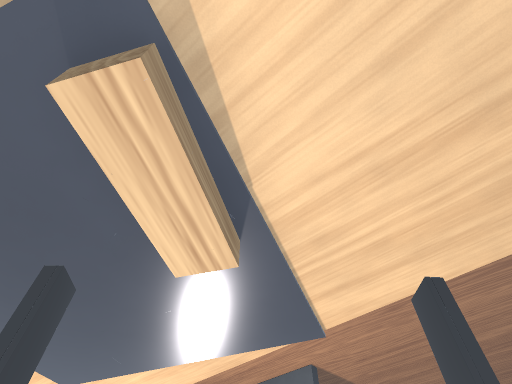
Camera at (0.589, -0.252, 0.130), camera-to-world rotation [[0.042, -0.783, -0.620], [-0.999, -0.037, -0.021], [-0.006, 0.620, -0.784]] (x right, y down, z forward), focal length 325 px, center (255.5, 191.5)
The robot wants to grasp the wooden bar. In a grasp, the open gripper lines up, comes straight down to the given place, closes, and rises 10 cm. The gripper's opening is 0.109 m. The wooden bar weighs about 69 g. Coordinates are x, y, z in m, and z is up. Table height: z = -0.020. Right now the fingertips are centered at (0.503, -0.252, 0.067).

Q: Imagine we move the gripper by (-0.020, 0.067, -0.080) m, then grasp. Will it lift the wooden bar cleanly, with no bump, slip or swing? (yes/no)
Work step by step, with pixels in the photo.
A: Open fingertips: (23, 173) and (226, 181)
Their height above the table: 0.007 m
Way in: clear.
The fingers overlap it by 0.014 m from their tips.
Width at the pads: 0.044 m
Once gripped, the pads press on it about 10° from head-on.
Weight: about 69 g
Center of mass: (167, 182), 0.001 m horizontally from the middle of where it's gripped
The pads can hold that.
Answer: yes

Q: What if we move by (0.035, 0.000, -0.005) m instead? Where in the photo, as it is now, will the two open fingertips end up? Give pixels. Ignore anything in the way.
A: (36, 176) and (456, 192)

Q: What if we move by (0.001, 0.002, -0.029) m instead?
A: (99, 213) and (383, 223)

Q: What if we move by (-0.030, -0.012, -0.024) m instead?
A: (147, 275) and (399, 282)

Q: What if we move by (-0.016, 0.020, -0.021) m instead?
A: (55, 257) and (333, 266)

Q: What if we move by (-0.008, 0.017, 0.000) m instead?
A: (27, 291) and (359, 301)

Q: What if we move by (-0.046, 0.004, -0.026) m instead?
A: (119, 292) and (353, 299)
